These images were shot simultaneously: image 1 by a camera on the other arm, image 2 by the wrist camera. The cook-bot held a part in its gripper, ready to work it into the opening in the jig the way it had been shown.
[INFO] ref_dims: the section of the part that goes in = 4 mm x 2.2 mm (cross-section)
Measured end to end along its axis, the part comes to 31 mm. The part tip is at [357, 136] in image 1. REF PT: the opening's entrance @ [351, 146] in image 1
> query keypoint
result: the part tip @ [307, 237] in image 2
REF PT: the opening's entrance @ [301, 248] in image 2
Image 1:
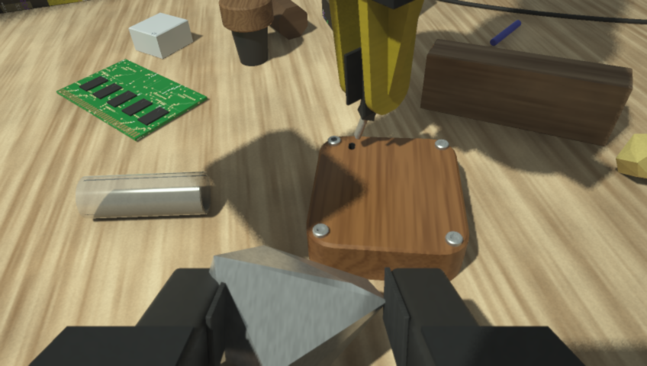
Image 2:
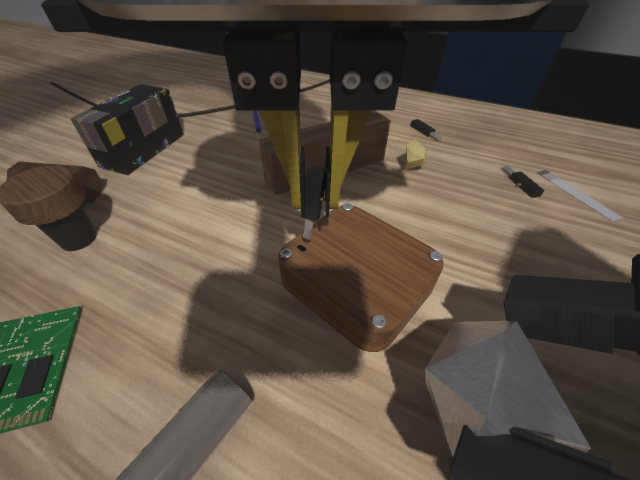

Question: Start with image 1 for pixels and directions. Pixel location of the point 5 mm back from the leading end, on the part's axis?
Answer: [361, 125]

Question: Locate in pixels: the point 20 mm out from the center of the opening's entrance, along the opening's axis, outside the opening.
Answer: [352, 103]

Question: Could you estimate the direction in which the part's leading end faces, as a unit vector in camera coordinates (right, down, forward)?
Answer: [-0.25, 0.73, 0.64]

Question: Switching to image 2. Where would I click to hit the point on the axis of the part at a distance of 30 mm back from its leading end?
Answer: [317, 170]

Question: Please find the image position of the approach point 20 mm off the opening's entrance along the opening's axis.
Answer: [299, 214]

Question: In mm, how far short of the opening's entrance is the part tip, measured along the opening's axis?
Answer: 6.1 mm

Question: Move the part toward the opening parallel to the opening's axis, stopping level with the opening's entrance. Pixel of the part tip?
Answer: [307, 247]

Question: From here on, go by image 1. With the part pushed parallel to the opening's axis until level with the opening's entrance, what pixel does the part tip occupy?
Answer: [356, 148]

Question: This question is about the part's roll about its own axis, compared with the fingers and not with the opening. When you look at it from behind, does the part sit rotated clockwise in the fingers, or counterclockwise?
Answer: clockwise

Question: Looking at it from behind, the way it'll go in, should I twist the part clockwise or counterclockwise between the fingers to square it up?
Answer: counterclockwise

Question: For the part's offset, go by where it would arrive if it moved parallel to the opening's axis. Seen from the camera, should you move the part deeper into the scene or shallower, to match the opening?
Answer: Deeper

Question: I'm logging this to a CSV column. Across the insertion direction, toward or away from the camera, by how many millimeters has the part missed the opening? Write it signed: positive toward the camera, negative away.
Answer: 1.8

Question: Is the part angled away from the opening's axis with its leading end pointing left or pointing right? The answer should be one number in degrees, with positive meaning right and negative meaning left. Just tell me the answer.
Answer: -17

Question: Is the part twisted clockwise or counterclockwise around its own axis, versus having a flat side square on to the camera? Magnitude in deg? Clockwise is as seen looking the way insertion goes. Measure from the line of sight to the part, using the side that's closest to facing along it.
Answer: Can't tell exactly from this view: probably between 2° clockwise and 36° counterclockwise. I'd look again from closer, or from another side.

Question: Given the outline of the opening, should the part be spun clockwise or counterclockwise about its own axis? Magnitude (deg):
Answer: Unclear from this view: probably between 32° clockwise and 3° clockwise. A closer look or another angle would help.

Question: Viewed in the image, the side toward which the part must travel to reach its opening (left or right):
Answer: Left

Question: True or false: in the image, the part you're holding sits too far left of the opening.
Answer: False

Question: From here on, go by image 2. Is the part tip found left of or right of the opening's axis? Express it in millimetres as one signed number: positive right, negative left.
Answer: 2.7

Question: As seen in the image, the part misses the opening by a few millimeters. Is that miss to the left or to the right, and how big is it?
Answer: To the right, 2.7 mm
